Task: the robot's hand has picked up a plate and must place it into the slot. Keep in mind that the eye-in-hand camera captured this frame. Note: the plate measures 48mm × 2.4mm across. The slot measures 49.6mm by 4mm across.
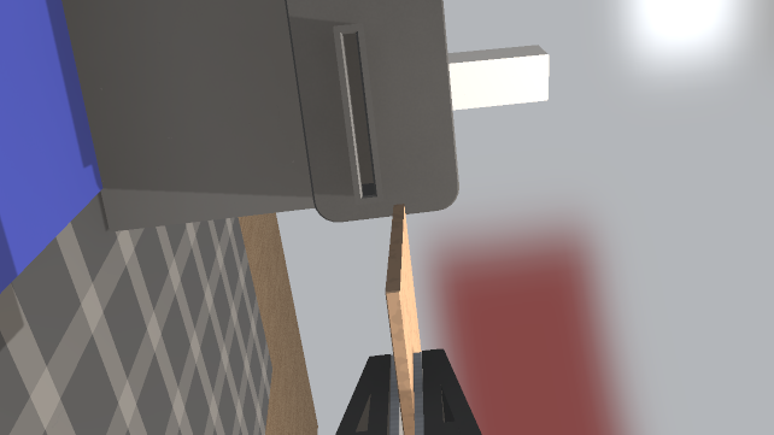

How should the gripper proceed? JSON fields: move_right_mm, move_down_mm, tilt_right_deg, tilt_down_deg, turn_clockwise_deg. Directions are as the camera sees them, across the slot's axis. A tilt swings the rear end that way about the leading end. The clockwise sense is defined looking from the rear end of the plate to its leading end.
{"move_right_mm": -10.4, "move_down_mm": -36.8, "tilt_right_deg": 5, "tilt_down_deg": -4, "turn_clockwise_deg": 0}
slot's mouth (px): (359, 117)
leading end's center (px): (410, 300)
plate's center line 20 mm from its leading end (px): (409, 342)

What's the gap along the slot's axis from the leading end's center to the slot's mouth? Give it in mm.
Unclear when looking along the axis: probably 41 to 64 mm. A side view would settle it.
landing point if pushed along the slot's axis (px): (395, 231)
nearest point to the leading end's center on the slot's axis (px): (360, 146)
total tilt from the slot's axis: 6°
